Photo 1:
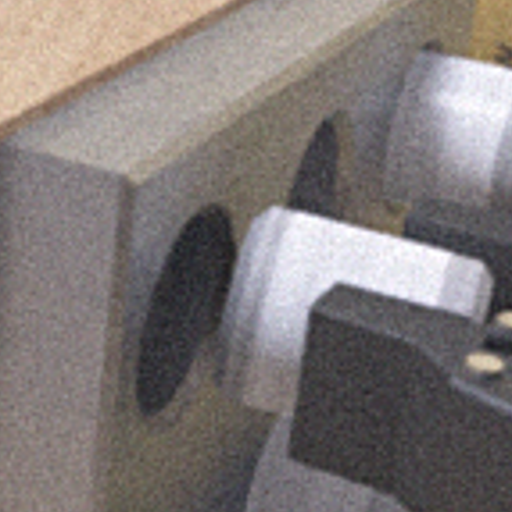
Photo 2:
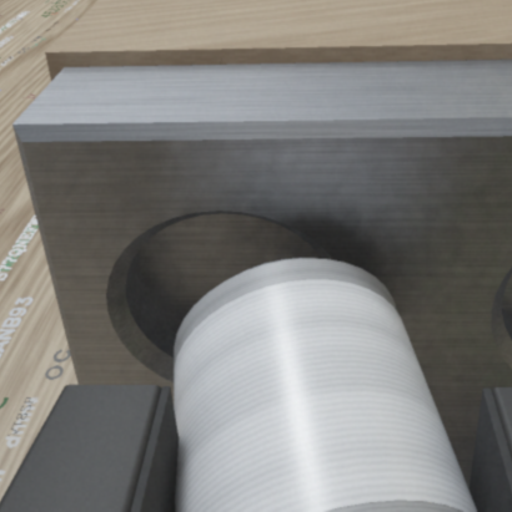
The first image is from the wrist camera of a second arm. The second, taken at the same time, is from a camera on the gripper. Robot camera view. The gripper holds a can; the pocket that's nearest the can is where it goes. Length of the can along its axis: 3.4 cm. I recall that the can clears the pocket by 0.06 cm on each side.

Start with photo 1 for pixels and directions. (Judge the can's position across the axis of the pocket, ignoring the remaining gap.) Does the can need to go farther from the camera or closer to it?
Closer to the camera, by 6.5 mm.
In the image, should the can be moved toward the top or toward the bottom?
Bottom
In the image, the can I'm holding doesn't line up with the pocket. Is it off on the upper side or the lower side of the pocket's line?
upper
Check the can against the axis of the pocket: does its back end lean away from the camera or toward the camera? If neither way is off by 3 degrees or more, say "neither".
away
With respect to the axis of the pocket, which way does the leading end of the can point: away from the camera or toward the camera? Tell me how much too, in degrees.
13 degrees toward
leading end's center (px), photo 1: x=235, y=298
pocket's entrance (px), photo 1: x=188, y=318
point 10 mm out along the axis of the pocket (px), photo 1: x=256, y=337
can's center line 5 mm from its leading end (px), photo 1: x=270, y=308
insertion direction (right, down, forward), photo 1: [-0.95, -0.25, 0.17]
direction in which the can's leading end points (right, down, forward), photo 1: [-0.96, -0.26, -0.06]
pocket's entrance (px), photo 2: x=229, y=311
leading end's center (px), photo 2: x=285, y=326
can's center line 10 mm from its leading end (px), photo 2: x=300, y=402
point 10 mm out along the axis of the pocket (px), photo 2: x=218, y=376
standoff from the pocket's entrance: 3.7 mm
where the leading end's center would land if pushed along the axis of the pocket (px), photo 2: x=286, y=304
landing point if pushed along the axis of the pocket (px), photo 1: x=211, y=292
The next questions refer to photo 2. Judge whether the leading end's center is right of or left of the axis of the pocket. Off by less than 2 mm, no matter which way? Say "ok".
right
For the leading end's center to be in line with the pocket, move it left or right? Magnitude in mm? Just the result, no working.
7.5 mm left
